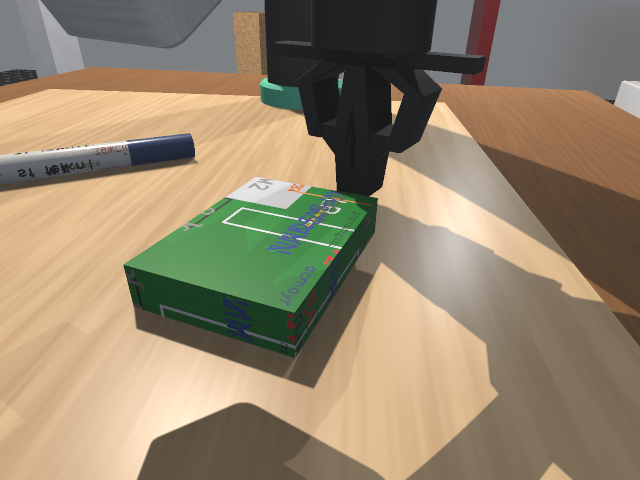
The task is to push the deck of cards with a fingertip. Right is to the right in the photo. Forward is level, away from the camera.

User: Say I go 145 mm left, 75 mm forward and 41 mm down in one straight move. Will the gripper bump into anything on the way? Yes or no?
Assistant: Yes
